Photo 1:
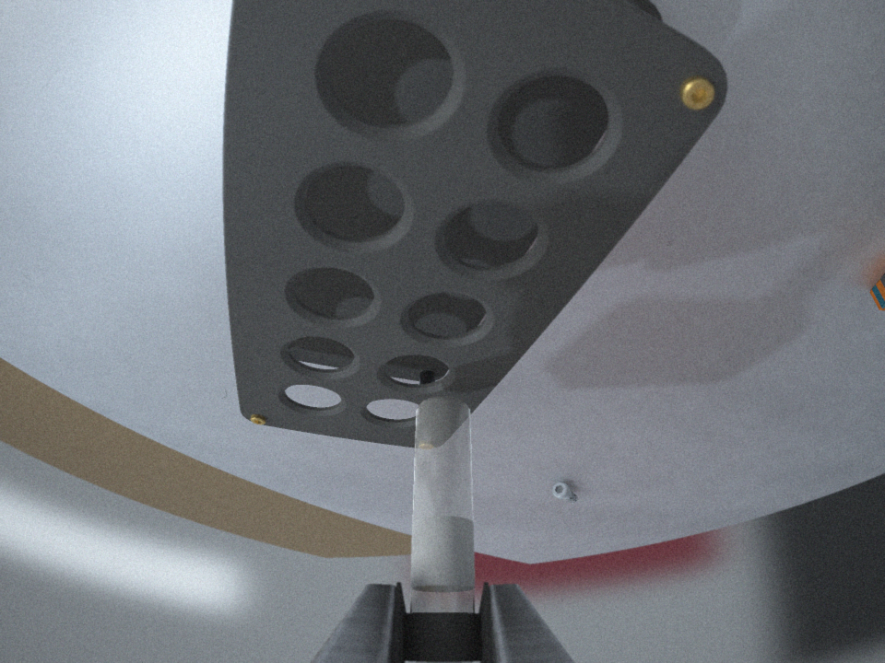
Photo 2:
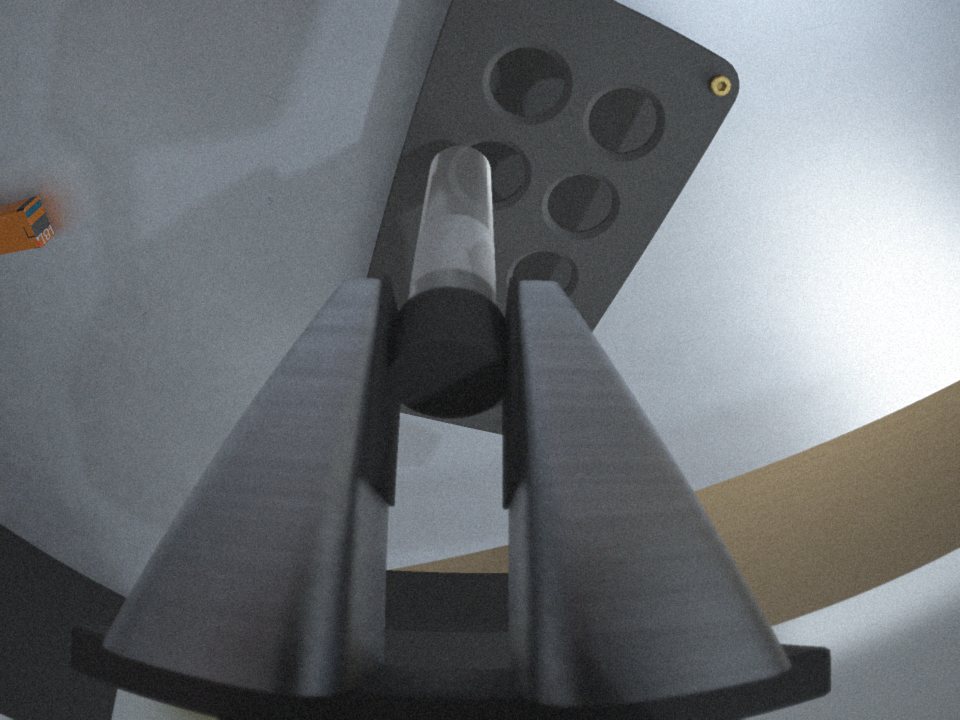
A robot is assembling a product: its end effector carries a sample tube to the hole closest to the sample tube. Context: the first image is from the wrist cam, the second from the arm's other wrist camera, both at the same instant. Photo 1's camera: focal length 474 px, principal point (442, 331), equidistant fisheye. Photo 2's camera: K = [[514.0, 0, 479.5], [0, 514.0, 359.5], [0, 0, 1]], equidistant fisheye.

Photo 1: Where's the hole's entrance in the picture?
(416, 375)

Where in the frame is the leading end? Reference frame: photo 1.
(443, 408)

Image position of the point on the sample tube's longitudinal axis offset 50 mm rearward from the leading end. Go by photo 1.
(442, 641)

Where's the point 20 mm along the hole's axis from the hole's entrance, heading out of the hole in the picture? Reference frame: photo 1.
(413, 461)

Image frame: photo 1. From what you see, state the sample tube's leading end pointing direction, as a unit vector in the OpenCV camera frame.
[0.00, -0.79, 0.62]

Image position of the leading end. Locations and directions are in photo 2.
(460, 170)

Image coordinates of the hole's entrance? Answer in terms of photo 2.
(490, 175)

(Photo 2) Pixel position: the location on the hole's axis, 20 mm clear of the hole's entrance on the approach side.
(491, 220)

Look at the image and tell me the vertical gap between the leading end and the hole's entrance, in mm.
6.2 mm

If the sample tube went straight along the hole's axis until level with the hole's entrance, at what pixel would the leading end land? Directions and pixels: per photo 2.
(461, 158)

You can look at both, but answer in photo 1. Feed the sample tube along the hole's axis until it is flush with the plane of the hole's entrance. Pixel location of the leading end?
(443, 383)

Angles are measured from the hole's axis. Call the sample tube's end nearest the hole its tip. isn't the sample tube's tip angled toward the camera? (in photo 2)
yes

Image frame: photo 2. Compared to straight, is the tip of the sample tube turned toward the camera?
Yes

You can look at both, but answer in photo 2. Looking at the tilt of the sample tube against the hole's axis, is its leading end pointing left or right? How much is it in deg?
0°

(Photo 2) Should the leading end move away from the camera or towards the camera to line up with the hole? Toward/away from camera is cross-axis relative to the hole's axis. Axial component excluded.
Away

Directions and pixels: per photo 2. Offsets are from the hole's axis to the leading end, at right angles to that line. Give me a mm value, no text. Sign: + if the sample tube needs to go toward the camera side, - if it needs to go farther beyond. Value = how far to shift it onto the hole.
-3.7

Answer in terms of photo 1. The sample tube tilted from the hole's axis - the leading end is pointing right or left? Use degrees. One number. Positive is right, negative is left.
0
